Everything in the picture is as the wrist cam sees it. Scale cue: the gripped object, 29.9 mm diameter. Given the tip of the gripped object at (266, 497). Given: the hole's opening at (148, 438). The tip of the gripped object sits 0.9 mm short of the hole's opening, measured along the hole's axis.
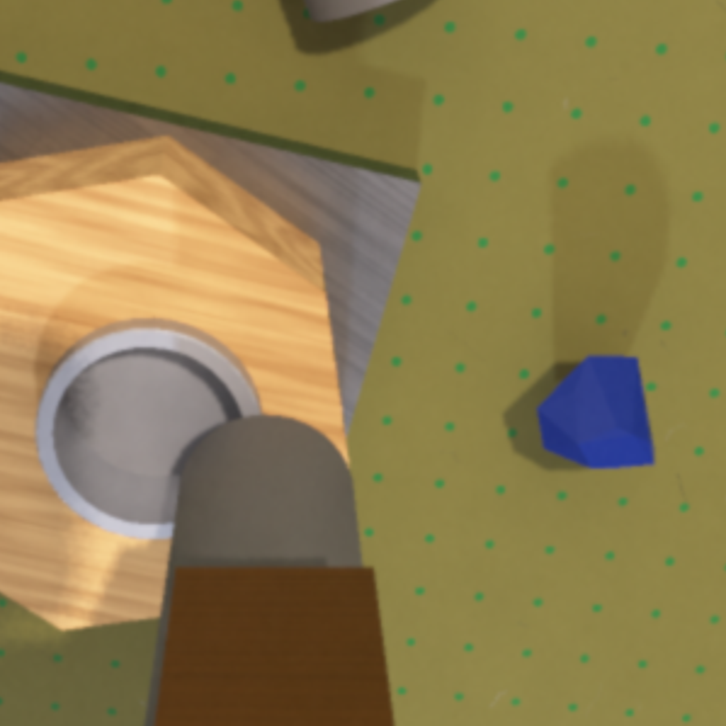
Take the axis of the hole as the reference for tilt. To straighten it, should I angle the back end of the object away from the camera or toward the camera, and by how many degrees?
Away from the camera, 3.0 degrees
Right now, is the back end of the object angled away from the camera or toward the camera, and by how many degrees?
Toward the camera, 3.0 degrees
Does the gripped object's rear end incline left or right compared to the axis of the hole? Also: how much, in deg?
0.7° left
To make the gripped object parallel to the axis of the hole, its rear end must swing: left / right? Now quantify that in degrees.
0.7° right
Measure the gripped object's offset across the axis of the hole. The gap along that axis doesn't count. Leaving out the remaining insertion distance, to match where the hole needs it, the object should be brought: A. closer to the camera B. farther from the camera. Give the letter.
A
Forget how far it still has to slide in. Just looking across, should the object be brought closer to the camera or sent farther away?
closer
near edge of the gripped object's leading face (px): (273, 414)
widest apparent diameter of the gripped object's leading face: 175 px
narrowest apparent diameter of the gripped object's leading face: 161 px
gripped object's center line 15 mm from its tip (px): (265, 533)
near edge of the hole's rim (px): (153, 347)
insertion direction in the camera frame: [0.03, -0.48, 0.88]
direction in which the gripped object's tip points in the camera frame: [0.04, -0.43, 0.90]
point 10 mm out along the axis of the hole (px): (145, 463)
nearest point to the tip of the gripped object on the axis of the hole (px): (148, 440)
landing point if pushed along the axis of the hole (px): (266, 495)
